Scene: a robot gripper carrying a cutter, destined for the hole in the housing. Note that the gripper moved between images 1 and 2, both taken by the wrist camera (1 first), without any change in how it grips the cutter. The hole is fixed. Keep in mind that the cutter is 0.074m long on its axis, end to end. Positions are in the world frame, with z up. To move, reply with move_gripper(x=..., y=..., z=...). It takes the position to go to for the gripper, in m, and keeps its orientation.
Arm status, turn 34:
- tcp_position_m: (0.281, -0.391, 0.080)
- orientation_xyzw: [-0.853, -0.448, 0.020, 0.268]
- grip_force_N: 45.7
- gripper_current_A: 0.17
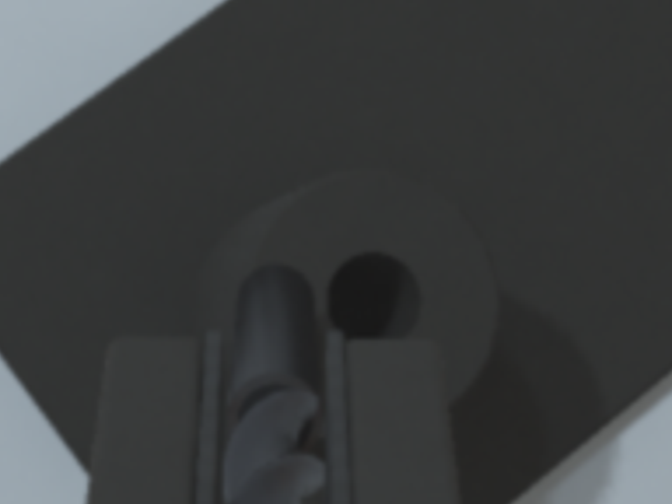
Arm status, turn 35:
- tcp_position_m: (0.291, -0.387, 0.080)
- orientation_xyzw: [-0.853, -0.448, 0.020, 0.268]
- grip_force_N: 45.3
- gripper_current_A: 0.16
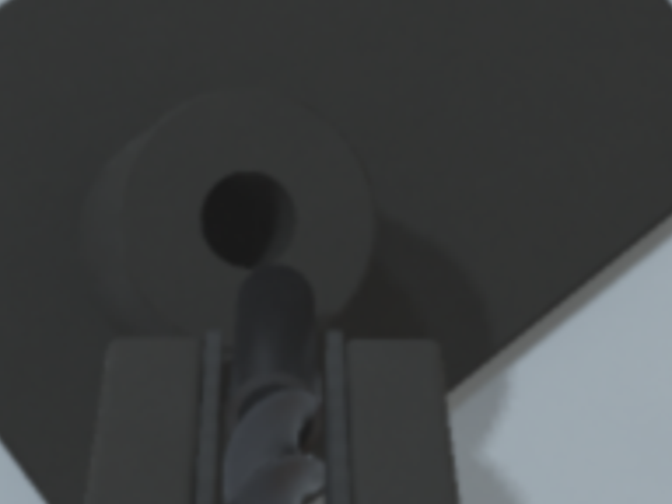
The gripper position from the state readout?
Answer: (0.291, -0.387, 0.080)
